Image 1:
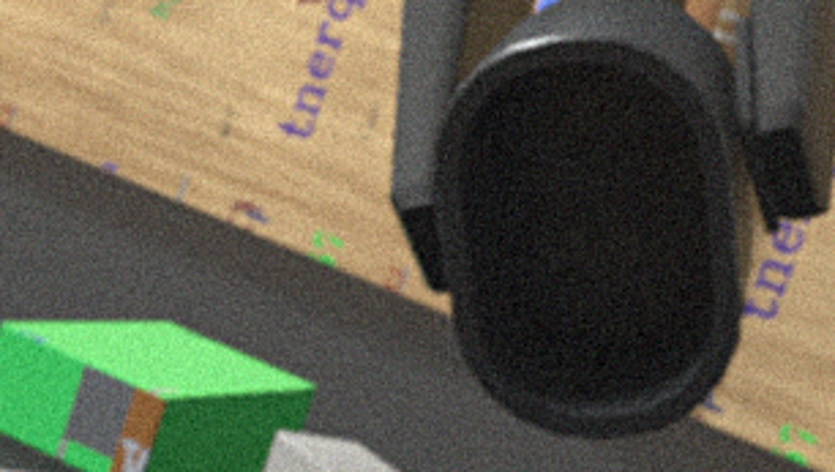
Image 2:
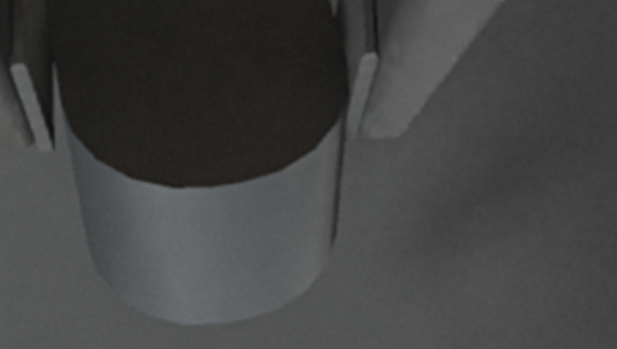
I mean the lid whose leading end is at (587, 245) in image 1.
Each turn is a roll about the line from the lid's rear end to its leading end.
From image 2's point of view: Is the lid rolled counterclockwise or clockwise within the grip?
Counterclockwise
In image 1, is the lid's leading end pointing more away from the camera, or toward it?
Toward
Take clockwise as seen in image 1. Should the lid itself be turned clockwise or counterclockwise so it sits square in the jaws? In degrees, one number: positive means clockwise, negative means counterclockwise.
-8.4
